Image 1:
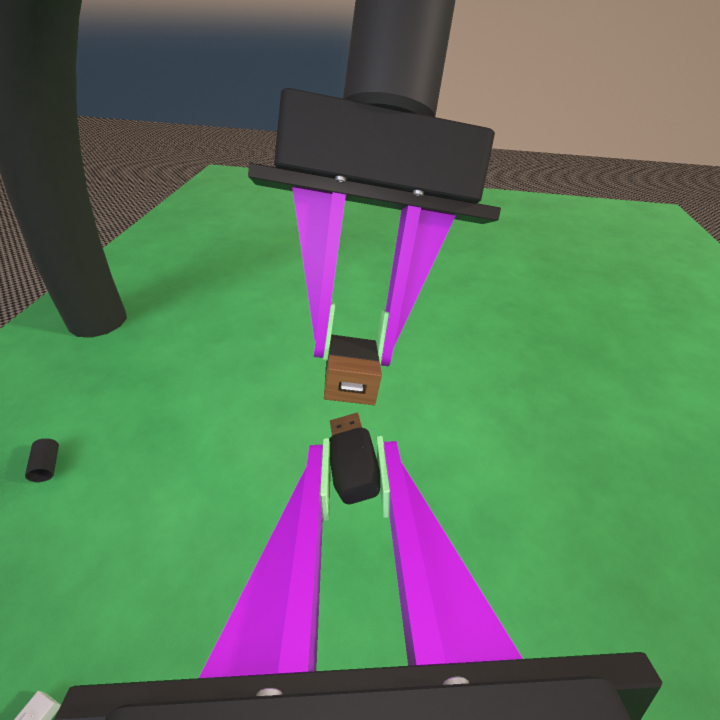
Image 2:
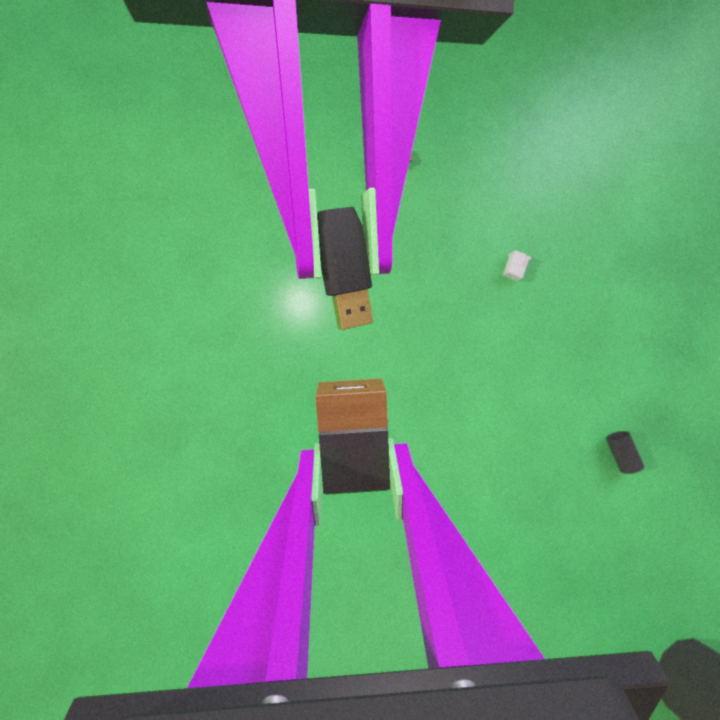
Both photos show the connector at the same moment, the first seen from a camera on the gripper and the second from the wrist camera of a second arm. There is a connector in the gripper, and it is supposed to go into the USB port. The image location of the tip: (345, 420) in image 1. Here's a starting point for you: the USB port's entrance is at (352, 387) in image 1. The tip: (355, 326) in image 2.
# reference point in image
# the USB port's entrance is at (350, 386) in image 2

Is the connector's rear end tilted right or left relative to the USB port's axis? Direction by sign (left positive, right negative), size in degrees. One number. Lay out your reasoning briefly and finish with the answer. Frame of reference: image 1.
Tip at (345, 420)
30 mm back along its center line: (356, 473)
If it were straight, that would be at (345, 472)
The difference has a component of 10.2 px right
At about 2.94 px/mm, that's 10.2 / 2.94 = 3.5 mm
Its rear end leans asin(3.5 / 30) = 7° that way, so its tip points left
Answer: -7
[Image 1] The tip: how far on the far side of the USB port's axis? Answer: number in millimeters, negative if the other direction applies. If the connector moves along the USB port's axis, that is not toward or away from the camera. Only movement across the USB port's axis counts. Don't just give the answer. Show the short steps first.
Image 1: tip at (345, 420), USB port at (352, 387)
Image 2: tip at (355, 326), USB port at (350, 386)
Let g be the gap along the axis, d the offset away from image 1's camera, and s the offset to the right in image 1
s ≈ -3.6 mm
In image 1 it looks 12.8 mm out along the axis: 0.53 g + 0.85 d + 0.02 s = 12.8
In image 2 it looks 20.7 mm out along the axis: 0.96 g + 0.28 d - 0.05 s = 20.7
Solving: g = 20.7 mm, d = 2.2 mm
Answer: 2.2
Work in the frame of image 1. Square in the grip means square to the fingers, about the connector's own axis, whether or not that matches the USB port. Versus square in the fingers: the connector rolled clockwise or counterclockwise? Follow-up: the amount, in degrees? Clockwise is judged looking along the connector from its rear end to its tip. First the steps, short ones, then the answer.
Across its tip, its midline runs from (330, 424) to (359, 416)
Square in the fingers, that would run from (330, 421) to (359, 418)
So it's rolled about 12° counterclockwise
Answer: counterclockwise, 12°
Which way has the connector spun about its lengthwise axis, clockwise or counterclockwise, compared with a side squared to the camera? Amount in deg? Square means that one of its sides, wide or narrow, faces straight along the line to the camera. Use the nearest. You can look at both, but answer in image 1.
counterclockwise, 5°
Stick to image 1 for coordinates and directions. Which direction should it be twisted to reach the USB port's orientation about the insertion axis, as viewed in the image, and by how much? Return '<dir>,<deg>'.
clockwise,23
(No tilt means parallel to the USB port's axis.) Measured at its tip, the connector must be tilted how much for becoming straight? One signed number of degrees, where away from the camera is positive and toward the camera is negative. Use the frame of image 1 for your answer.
+2°
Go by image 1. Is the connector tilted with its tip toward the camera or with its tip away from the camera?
It's tilted 2° with its tip toward the camera.
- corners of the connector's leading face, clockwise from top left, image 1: (329, 420), (358, 411), (360, 420), (332, 428)
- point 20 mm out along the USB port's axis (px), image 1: (353, 414)
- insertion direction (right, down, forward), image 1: [-0.04, -0.47, 0.88]
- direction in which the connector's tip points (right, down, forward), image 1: [-0.16, -0.48, 0.86]
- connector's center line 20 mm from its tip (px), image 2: (345, 268)
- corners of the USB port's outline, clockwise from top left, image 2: (333, 385), (367, 383), (368, 387), (332, 389)
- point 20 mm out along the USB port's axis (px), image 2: (347, 330)
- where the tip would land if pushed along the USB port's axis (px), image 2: (359, 383)
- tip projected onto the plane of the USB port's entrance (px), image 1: (344, 392)
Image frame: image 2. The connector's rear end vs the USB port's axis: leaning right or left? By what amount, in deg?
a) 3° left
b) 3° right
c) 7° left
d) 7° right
c
